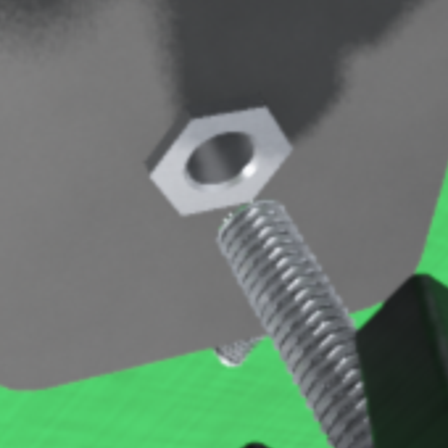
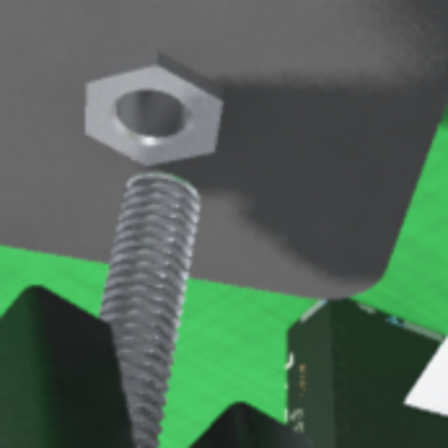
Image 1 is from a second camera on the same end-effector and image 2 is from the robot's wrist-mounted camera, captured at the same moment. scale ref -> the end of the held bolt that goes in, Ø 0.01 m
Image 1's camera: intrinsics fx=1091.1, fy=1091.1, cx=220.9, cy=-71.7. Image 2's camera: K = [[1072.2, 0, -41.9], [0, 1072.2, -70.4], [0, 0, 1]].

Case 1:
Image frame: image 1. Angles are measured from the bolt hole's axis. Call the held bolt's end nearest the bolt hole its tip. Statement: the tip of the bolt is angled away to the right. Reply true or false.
false
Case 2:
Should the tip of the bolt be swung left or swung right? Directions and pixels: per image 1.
It should be swung right.
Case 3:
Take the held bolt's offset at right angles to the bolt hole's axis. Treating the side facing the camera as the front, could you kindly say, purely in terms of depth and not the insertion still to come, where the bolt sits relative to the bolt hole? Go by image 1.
In front of it
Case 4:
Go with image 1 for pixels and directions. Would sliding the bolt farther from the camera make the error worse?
No
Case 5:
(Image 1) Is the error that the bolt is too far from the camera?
No
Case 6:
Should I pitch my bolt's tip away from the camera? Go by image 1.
Yes.
